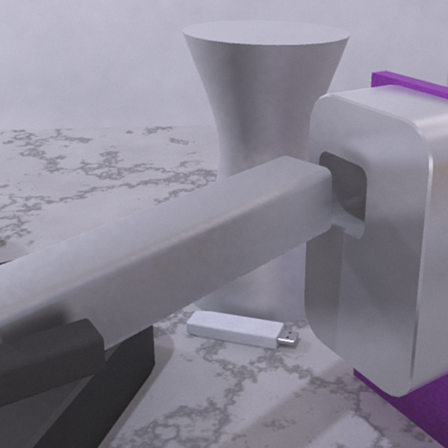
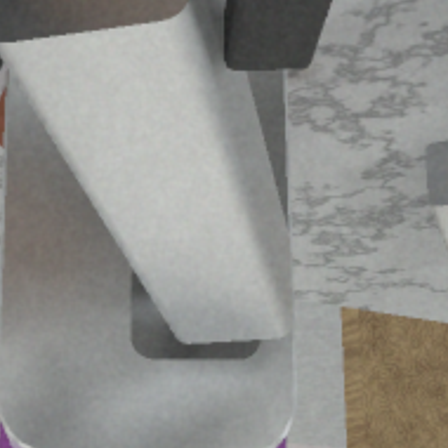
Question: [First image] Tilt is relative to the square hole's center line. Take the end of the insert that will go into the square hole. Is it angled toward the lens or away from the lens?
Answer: Away from the lens
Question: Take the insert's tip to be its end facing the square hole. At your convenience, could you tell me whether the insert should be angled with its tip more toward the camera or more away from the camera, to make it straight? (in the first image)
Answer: Toward
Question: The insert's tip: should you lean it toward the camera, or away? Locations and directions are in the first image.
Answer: toward
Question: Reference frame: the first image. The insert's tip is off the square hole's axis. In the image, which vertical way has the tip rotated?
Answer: Up
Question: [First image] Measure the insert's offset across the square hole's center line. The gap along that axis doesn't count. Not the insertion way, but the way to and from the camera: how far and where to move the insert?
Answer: 4.7 mm closer to the camera
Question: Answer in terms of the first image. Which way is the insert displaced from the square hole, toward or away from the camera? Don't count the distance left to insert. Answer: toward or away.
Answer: away
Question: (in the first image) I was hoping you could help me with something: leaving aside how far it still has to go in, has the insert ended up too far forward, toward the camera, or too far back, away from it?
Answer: back
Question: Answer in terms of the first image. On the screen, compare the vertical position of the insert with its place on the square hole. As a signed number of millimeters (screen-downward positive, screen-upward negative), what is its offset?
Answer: -3.1 mm
